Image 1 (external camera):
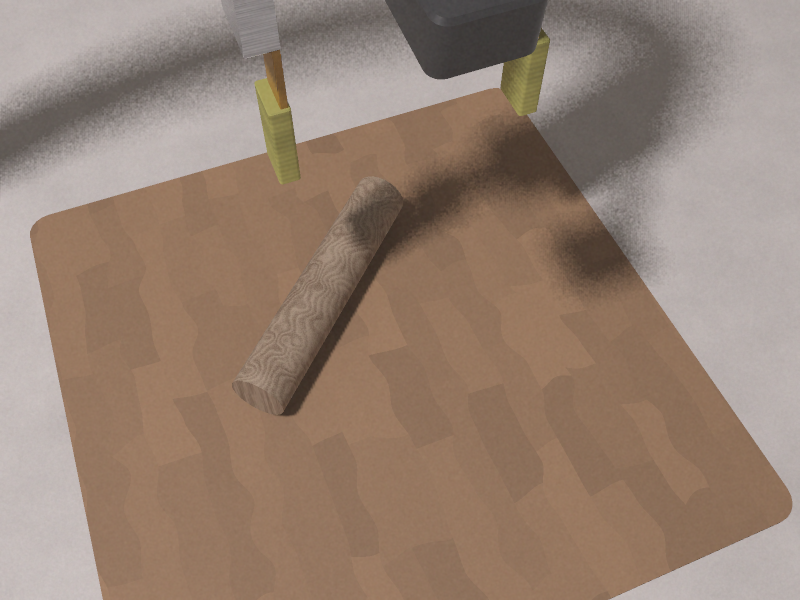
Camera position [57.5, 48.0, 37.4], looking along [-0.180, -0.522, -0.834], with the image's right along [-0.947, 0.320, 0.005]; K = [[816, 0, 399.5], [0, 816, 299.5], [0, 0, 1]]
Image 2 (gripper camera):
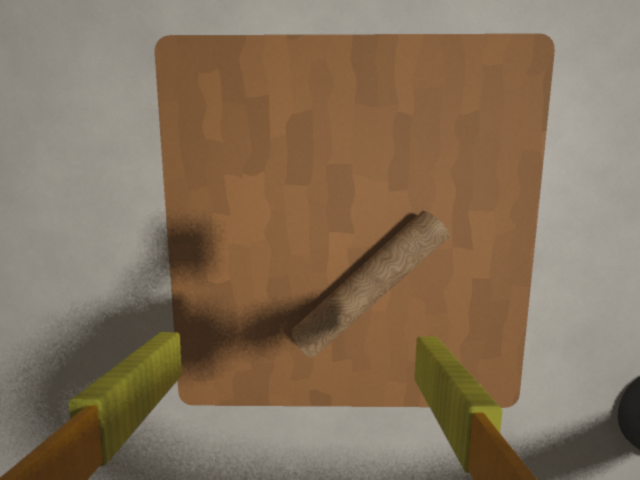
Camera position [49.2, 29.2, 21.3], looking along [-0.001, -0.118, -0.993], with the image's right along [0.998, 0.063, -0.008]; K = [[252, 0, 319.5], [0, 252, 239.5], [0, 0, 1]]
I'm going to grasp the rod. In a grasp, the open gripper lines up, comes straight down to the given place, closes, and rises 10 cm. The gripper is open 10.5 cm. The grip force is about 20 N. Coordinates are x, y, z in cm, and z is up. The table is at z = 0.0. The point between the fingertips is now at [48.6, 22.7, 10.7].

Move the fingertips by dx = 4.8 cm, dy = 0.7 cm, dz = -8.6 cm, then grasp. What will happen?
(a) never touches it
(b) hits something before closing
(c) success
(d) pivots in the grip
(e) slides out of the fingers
e
